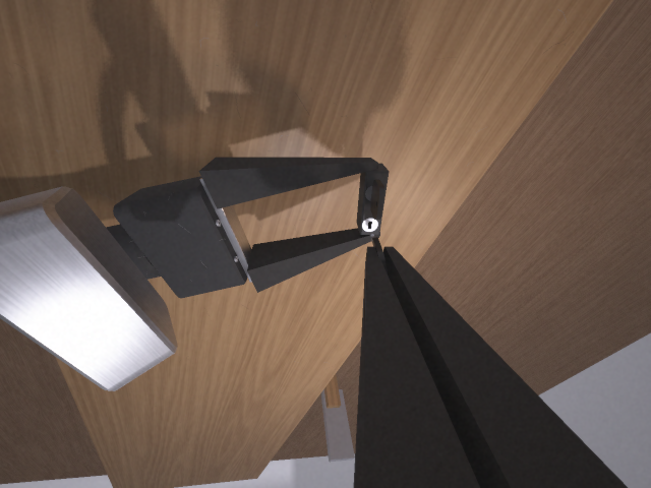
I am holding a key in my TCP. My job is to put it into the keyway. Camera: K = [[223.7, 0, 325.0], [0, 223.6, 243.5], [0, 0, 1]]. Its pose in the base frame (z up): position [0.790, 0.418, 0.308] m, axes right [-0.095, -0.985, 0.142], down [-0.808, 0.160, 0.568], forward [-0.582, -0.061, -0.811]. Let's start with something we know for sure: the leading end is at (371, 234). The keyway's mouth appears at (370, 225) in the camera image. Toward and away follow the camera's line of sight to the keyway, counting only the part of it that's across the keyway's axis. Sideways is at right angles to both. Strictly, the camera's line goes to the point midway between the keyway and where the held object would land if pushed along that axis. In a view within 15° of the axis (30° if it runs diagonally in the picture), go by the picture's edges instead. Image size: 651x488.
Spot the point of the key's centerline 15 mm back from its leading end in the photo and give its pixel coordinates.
(375, 244)
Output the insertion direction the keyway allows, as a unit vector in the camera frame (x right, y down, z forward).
[0.00, -0.55, 0.84]
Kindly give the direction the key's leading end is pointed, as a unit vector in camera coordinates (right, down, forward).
[0.00, -0.55, 0.84]
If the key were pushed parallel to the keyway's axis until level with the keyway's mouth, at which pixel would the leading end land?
(368, 226)
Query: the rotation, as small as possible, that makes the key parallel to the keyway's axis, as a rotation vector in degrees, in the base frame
[0, 0, 0]
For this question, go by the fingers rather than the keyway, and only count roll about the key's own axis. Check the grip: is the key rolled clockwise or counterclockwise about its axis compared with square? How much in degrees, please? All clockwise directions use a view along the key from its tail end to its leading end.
Hard to tell from this view: somewhere between 1° counterclockwise and 33° counterclockwise. I'd look again from closer, or from another side.
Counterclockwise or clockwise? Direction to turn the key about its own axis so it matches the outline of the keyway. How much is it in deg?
Hard to tell from this view: probably between 32° clockwise and 0°. I'd look again from closer, or from another side.
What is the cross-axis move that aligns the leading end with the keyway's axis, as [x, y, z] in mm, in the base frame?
[1.3, -0.9, 0.1]
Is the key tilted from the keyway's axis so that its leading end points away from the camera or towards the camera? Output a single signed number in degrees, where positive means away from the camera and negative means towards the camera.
0
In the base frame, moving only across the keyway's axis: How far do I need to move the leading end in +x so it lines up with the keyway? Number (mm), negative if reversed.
+1
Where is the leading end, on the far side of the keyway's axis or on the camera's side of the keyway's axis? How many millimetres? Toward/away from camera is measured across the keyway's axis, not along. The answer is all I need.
1 mm to the far side
